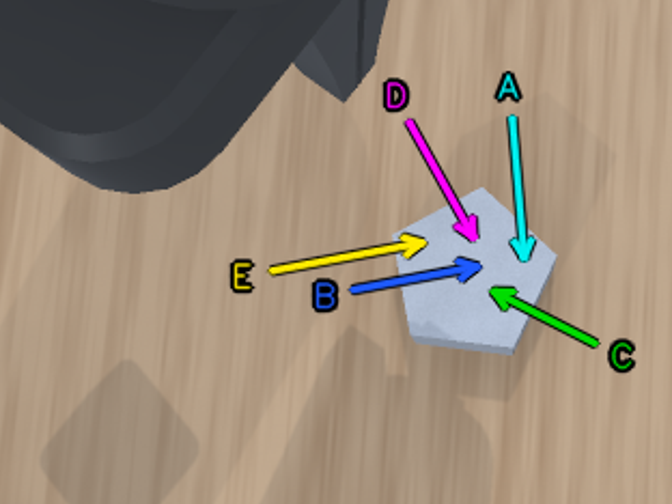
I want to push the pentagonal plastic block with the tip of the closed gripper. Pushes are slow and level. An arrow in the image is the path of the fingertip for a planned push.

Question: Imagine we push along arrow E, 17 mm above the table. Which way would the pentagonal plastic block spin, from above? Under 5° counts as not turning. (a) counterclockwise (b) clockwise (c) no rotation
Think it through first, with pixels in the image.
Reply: The push goes from [272, 270] to [421, 242].
In the image, it goes mostly right.
The center of mass is at [472, 277].
The push's line passes above the center of mass.
Pushing right, above the center of mass, turns it clockwise.
Answer: b
